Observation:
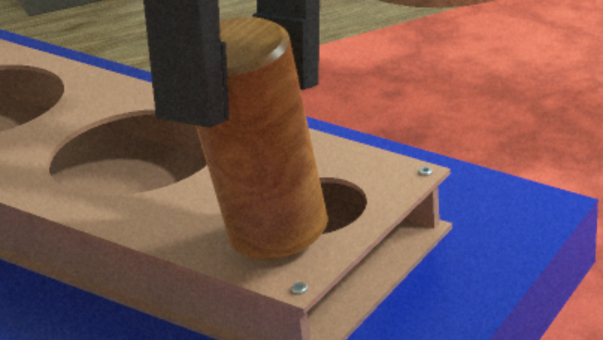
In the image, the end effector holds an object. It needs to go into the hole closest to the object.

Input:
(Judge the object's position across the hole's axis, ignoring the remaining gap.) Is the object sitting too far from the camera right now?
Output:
No
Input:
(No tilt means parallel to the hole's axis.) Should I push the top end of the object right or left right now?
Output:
Right
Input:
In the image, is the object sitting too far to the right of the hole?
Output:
No
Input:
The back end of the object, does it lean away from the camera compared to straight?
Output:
No
